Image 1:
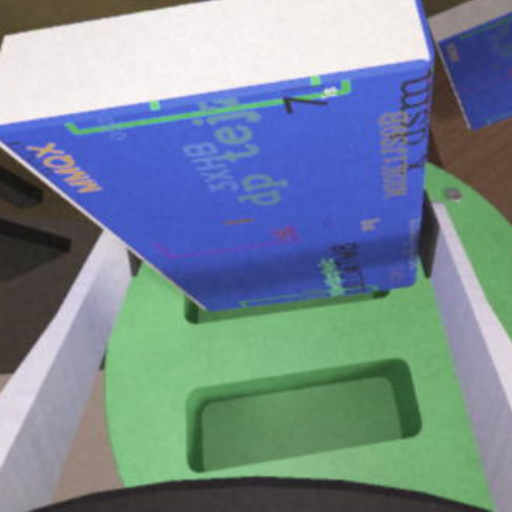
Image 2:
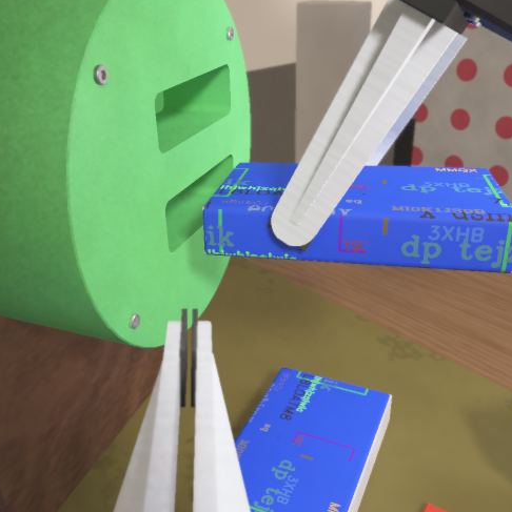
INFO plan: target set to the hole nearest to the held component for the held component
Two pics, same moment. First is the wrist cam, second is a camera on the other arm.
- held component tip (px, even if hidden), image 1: (306, 268)
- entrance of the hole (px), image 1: (286, 278)
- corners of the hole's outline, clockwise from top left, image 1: (182, 259), (379, 235), (393, 296), (184, 325)
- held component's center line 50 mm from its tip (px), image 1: (274, 199)
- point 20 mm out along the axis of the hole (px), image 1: (286, 256)
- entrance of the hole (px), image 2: (204, 199)
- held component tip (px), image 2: (223, 203)
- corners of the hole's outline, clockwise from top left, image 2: (164, 204), (232, 152), (234, 195), (169, 255)
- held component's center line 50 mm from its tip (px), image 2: (349, 209)
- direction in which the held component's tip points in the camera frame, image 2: [-0.97, -0.06, 0.23]
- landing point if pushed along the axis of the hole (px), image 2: (197, 200)
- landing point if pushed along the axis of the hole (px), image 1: (305, 280)

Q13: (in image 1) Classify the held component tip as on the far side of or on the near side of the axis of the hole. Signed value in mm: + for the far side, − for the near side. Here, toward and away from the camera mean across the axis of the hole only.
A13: -0.6

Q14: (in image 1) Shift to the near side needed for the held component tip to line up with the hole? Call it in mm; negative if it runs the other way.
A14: -0.6

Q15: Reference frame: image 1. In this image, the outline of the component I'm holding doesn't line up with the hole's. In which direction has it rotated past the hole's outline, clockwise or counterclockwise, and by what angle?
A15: Clockwise, 3.7°.

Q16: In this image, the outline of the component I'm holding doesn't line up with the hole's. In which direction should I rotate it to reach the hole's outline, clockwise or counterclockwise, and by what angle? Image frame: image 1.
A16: Counterclockwise, 3.7°.

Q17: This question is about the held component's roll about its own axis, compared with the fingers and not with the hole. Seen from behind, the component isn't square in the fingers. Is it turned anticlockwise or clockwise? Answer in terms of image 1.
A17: anticlockwise

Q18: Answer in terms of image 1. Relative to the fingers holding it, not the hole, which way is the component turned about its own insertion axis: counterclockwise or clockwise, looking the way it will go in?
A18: Counterclockwise

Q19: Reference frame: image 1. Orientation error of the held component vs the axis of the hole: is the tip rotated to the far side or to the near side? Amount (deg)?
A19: far side, 1.6°

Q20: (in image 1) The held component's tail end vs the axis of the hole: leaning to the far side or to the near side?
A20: near side

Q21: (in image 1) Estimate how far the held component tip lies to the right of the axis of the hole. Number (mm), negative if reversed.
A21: 6.3

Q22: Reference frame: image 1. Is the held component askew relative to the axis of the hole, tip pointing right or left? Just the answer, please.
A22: right

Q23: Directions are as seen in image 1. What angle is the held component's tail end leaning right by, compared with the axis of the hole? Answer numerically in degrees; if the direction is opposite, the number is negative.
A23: -10.1

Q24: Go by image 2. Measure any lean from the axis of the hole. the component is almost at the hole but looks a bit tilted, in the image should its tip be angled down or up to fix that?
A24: its tip should be angled up.

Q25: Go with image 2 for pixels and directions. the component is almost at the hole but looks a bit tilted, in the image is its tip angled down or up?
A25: its tip is angled down.
